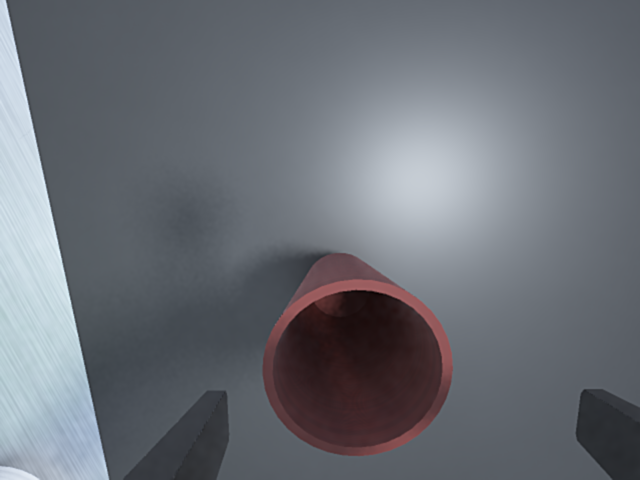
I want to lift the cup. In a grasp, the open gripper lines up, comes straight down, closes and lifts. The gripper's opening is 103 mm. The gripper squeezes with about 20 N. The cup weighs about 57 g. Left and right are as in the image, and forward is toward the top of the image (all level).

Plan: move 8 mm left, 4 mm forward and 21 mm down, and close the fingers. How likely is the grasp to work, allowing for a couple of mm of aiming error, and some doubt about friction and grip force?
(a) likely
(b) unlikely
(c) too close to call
a
